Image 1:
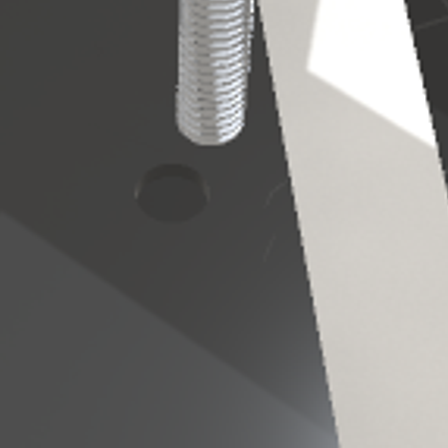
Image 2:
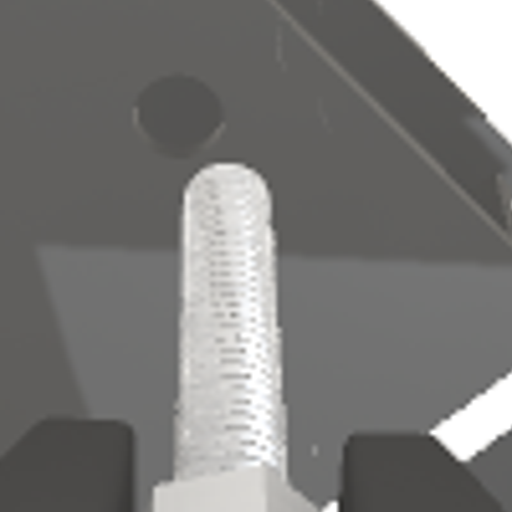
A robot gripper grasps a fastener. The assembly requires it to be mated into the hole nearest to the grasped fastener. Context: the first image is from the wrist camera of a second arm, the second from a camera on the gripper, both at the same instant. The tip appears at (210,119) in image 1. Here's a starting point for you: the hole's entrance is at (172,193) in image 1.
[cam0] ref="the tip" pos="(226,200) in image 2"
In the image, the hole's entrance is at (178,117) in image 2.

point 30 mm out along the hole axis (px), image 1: (173,27)
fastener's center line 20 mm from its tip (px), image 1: (216,7)
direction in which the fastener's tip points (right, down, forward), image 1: [0.02, 0.47, 0.88]
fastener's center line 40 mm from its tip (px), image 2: (231,477)
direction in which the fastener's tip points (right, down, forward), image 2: [-0.01, -0.54, 0.84]
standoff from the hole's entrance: 18 mm
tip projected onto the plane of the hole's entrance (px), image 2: (232,117)
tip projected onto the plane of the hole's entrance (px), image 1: (207,214)
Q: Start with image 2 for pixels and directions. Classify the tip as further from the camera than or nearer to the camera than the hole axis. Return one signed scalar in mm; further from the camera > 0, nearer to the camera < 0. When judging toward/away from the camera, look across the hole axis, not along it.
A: -1
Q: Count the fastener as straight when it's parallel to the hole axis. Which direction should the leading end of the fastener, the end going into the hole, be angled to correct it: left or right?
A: right
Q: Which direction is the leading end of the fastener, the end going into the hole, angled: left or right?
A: left
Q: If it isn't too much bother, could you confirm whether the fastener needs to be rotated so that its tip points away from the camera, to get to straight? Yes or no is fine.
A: Yes
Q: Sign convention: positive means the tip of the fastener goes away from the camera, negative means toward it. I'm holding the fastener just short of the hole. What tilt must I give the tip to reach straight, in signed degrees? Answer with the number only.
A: 2
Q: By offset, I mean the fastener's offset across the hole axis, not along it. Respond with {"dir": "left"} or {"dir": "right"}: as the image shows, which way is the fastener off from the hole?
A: {"dir": "right"}
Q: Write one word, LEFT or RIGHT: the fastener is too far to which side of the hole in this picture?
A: RIGHT
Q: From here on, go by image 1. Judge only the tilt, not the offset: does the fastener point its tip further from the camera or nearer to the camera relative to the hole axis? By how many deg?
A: further, 3 degrees
